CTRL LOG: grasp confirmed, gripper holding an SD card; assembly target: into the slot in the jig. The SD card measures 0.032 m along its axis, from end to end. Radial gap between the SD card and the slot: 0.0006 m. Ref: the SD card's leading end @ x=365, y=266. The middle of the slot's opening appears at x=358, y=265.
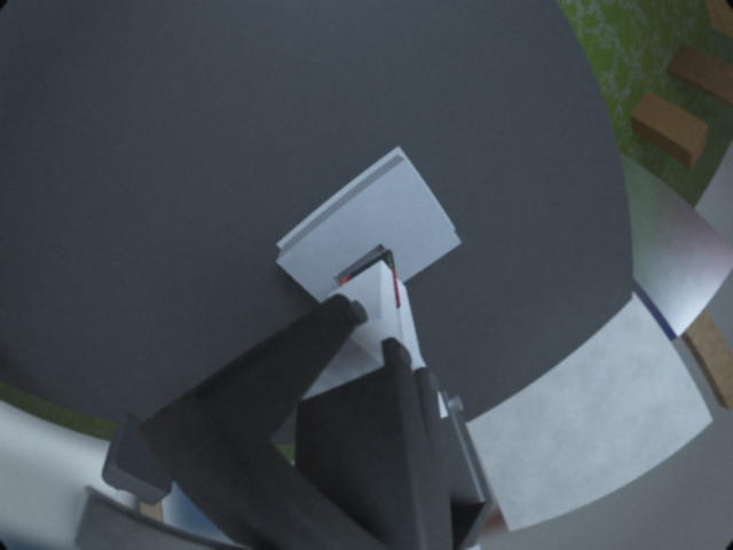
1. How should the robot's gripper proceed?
Swing the SD card's back end 4 deg right and 3 deg towards the camera, pivoting on its leading end. Move the SD card 2.8 mm left and 2.0 mm away from the camera. Then slide it straight in.
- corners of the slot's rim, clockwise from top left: x=332, y=279, x=380, y=244, x=385, y=250, x=337, y=284
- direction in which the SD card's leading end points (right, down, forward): [0.00, -0.56, 0.83]
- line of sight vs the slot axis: 29 deg
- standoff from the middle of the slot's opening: 5.2 mm
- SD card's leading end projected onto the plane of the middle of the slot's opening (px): x=364, y=260
